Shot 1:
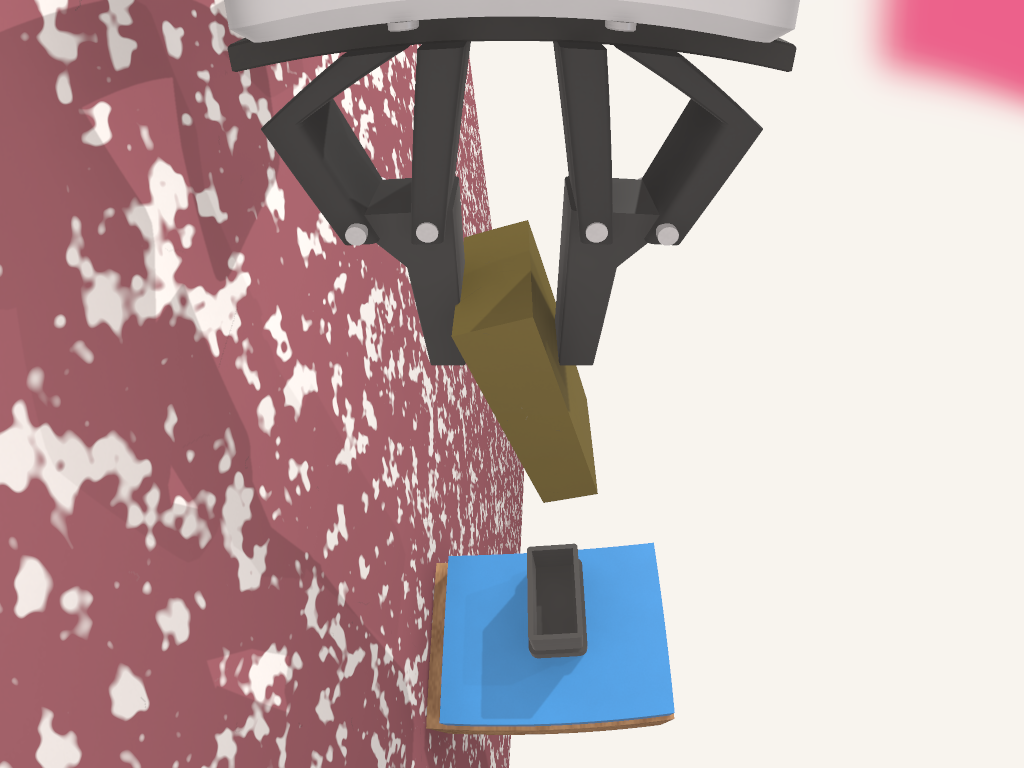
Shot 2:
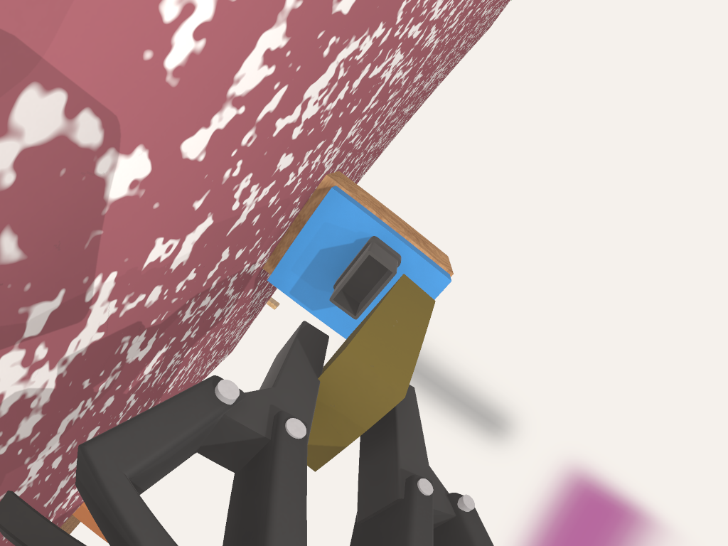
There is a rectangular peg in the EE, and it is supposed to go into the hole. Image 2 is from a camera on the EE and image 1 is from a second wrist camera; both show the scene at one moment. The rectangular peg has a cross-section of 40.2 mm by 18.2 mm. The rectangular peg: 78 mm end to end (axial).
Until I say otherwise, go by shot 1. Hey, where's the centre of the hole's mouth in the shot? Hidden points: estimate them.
(553, 590)
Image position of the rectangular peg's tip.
(566, 448)
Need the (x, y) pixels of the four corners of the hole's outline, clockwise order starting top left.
(531, 550), (572, 548), (577, 632), (533, 635)
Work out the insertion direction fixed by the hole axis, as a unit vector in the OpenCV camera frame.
[0.13, 0.66, 0.74]
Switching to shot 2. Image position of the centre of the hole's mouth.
(362, 286)
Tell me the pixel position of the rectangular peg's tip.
(390, 319)
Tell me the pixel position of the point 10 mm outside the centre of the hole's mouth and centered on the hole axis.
(359, 292)
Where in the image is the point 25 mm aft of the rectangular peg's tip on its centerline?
(377, 340)
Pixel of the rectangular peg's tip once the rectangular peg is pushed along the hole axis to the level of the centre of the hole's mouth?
(398, 266)
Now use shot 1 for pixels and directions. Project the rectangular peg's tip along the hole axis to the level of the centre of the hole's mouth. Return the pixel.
(572, 537)
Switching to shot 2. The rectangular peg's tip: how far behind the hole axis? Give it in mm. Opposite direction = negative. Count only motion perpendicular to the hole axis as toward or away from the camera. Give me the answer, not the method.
-20
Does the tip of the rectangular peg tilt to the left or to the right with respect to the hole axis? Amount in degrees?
Right, 9 degrees
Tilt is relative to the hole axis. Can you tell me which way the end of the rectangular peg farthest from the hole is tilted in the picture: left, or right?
Left
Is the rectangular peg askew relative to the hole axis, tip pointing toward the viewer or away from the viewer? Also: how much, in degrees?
Away, 4 degrees
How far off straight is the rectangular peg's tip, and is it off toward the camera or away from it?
4°, away from the camera
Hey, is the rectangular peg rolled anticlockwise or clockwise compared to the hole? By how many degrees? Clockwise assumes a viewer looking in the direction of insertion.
0 degrees
